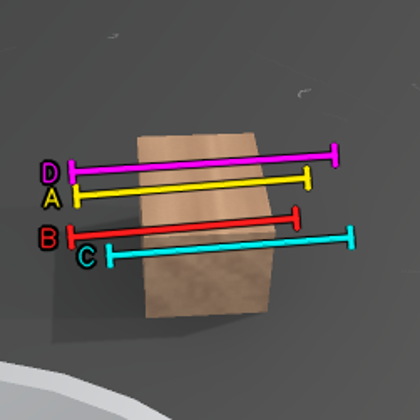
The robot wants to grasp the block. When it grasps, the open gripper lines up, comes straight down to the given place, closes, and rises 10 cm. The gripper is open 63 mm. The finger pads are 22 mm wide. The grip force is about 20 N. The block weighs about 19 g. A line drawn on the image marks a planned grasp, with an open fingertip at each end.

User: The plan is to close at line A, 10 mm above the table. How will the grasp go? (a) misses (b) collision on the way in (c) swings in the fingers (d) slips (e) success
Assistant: e
